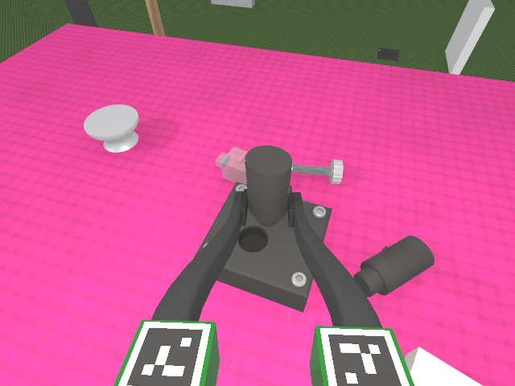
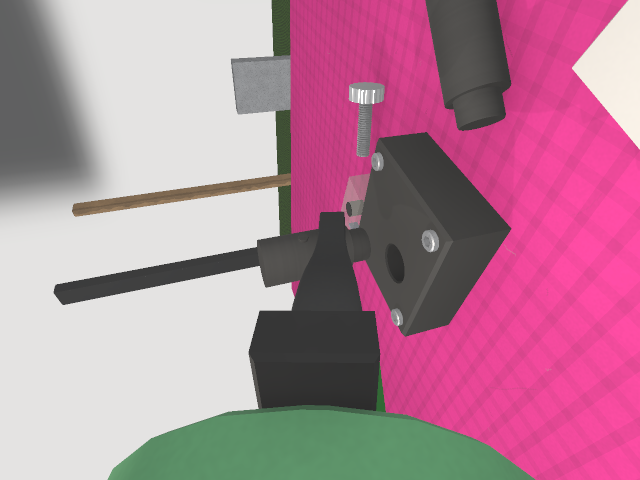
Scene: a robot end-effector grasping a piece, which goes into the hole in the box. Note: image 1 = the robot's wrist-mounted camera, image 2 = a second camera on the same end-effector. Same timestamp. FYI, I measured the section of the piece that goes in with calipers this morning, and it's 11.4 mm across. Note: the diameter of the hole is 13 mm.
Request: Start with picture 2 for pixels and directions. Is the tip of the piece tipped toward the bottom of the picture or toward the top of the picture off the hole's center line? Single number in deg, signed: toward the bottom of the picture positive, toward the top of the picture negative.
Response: 0.0

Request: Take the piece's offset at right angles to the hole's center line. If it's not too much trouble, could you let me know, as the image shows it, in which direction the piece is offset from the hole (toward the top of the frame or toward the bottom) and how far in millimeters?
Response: Toward the top of the frame, 8.8 mm

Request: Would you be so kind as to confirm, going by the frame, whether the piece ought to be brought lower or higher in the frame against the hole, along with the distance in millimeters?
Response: Lower, 8.8 mm

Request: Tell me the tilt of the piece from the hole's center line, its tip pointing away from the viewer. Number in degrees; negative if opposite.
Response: 0.0

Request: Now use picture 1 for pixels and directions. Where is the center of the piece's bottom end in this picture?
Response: (267,216)

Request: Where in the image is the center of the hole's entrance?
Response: (253,238)

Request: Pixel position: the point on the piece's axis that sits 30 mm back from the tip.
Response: (268,170)

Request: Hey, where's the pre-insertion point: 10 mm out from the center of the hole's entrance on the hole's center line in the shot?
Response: (252,226)

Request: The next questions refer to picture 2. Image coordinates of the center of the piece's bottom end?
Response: (364,243)

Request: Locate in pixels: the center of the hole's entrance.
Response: (394,263)

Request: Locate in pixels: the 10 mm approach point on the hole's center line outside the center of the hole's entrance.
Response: (367,269)

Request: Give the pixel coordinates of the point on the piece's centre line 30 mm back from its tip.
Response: (279,260)

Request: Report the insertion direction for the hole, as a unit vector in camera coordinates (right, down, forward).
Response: [0.95, -0.18, 0.25]

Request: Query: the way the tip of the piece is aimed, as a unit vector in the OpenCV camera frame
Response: [0.95, -0.18, 0.25]

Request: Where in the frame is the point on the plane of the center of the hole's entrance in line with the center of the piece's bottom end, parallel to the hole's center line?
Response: (387,238)

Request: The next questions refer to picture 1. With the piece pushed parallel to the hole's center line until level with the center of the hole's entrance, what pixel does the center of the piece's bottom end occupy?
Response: (267,227)

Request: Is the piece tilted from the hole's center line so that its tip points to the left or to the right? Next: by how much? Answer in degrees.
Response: 0.0 degrees
